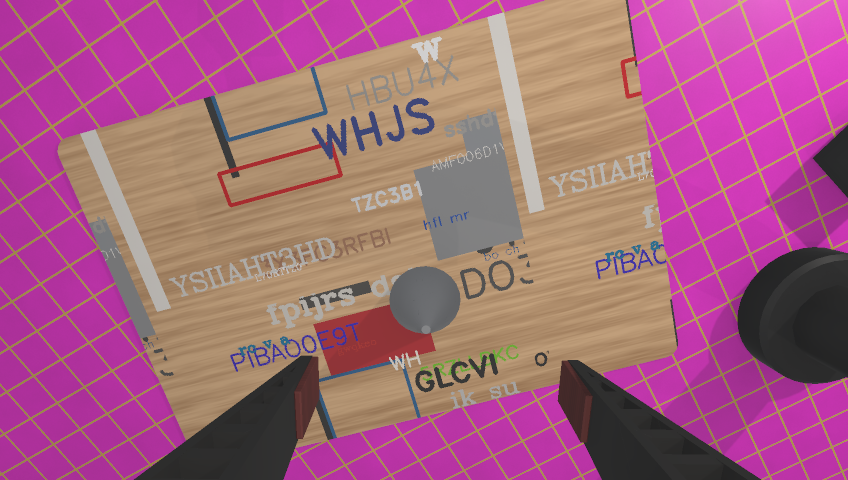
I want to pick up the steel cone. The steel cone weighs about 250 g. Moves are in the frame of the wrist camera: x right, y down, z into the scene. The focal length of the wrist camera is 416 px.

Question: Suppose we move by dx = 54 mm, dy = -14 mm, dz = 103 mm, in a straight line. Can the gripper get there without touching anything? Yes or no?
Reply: No
